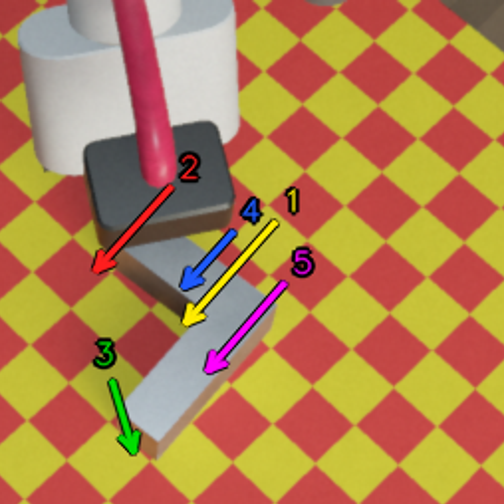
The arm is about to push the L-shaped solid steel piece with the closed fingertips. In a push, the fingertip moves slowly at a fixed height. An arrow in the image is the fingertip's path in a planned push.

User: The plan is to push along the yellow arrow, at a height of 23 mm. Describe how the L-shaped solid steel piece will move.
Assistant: It slides along with almost no turn.
